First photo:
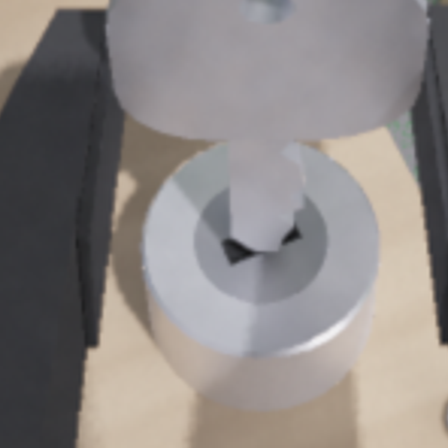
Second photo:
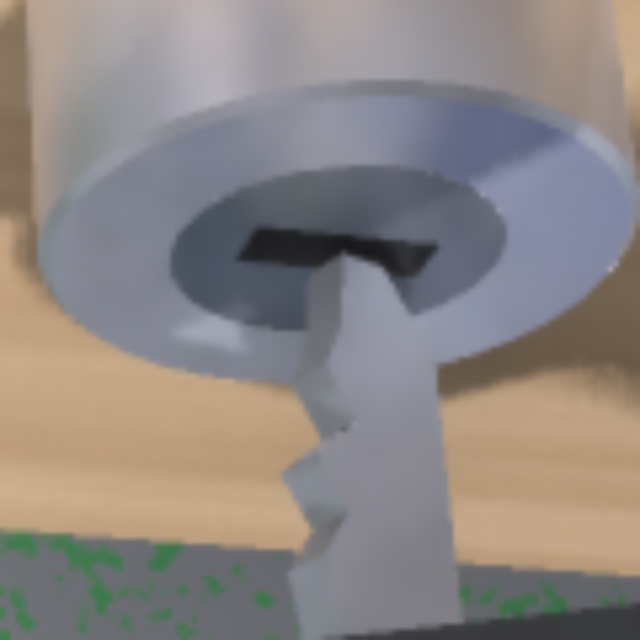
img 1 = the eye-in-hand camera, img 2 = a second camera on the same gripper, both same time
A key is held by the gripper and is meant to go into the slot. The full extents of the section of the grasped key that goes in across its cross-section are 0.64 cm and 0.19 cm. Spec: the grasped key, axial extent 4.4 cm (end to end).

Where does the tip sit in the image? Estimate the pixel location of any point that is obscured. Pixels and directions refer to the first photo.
[267, 242]
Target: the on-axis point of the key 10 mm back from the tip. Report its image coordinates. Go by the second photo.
[368, 521]
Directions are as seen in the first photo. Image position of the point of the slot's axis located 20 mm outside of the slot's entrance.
[260, 129]
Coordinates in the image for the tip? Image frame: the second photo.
[345, 271]
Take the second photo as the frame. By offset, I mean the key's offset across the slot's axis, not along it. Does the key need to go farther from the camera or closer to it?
Farther from the camera, by 1.1 mm.
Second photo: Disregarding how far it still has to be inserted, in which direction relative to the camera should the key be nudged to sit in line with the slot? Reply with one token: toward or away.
away
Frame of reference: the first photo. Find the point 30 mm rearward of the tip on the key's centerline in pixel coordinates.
[267, 64]
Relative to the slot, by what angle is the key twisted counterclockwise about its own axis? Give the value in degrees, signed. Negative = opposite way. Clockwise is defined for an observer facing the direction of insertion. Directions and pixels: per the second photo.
-22.5
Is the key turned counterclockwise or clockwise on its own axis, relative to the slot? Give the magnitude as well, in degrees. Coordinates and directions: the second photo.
clockwise, 22.5°
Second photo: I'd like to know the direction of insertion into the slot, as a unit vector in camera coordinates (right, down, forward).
[-0.03, -0.91, 0.41]
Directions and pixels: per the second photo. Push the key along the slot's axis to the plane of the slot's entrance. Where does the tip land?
[342, 236]
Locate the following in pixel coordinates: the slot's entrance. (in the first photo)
[260, 239]
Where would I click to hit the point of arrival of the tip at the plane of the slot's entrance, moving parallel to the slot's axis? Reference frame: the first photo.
[267, 249]
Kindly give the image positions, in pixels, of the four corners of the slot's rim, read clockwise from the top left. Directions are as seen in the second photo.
[256, 225], [441, 243], [415, 277], [233, 260]
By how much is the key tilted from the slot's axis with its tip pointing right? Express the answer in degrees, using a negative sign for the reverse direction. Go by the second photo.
0.0
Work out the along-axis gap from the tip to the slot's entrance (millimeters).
1.4 mm
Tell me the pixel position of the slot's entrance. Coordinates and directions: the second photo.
[337, 251]
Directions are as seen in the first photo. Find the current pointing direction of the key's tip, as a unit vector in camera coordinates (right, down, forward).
[0.00, 0.64, 0.77]
